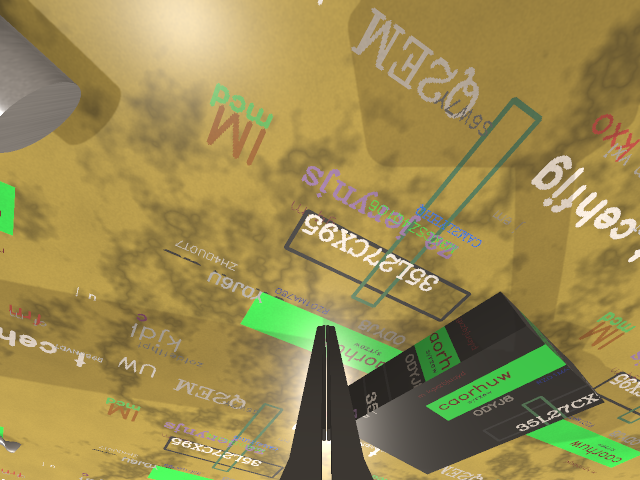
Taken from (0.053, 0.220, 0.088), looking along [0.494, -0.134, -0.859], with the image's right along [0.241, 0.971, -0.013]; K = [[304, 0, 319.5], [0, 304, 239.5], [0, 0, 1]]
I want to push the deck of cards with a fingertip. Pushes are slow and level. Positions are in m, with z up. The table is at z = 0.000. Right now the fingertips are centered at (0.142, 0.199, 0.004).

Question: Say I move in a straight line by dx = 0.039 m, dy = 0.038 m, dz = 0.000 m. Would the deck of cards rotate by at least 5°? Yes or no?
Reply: No
